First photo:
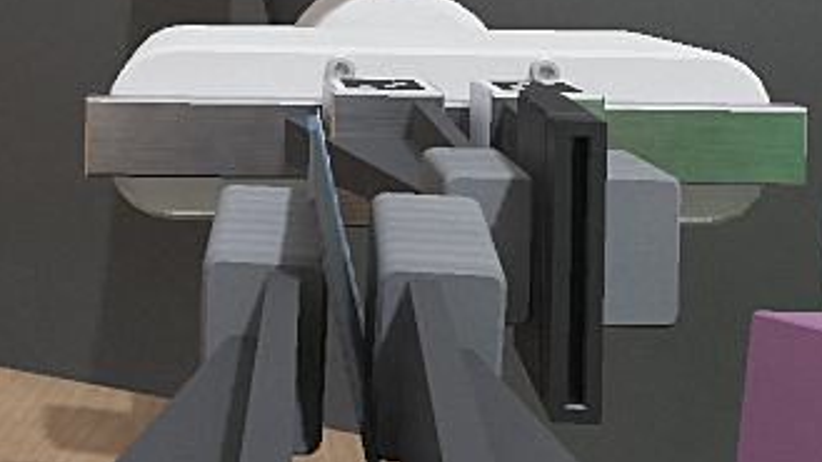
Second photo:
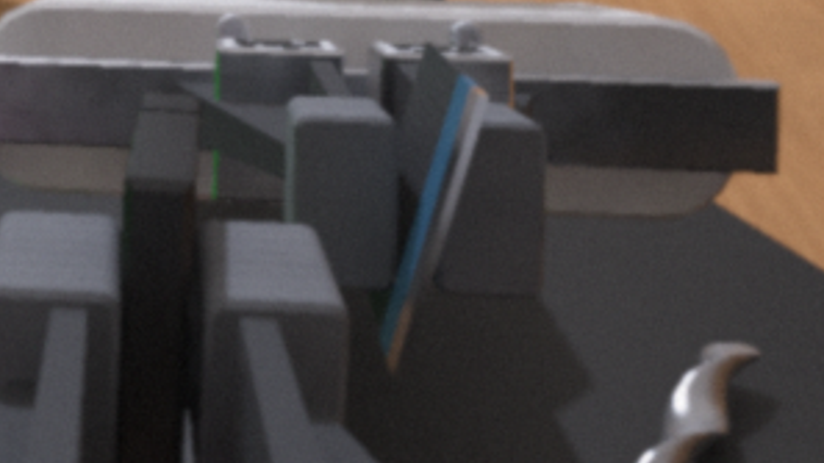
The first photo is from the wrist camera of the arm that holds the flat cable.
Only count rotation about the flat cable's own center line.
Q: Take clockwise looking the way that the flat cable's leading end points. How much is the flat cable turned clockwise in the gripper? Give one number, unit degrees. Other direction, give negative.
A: -14
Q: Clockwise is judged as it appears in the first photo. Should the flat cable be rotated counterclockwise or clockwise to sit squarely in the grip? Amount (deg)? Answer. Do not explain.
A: Clockwise, 14 degrees
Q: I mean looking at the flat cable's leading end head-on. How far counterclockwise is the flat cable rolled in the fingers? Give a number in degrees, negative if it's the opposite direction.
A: -14
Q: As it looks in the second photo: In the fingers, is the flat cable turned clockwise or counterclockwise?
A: Clockwise
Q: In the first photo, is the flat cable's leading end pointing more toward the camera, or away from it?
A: Away
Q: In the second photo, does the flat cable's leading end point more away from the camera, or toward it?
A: Toward
